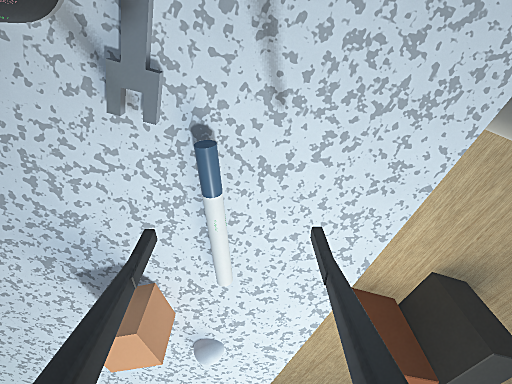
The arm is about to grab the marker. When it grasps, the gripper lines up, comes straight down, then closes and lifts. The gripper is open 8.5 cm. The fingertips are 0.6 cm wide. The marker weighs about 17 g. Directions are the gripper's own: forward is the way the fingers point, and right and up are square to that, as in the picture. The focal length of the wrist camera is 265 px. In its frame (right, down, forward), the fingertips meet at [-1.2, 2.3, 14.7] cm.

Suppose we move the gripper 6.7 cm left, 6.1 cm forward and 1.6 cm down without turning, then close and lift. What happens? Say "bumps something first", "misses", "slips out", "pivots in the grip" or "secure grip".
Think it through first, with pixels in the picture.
Open fingertips: [96, 200] and [207, 198]
Their height above the table: 1.1 cm
Way in: a finger hits the marker at [212, 206].
Answer: bumps something first

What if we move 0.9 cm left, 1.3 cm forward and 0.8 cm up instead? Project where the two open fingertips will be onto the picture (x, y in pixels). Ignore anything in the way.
[144, 208] and [292, 206]

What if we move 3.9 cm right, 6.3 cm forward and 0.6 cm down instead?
[233, 185] and [344, 184]

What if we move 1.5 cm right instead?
[184, 234] and [338, 231]

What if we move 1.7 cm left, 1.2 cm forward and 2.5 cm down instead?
[142, 252] and [275, 250]

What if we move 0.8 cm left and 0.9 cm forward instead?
[147, 224] and [294, 221]

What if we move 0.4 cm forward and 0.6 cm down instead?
[160, 237] and [308, 235]

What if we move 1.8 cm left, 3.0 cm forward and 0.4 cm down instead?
[143, 210] and [273, 208]

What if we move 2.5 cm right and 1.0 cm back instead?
[199, 246] and [362, 244]
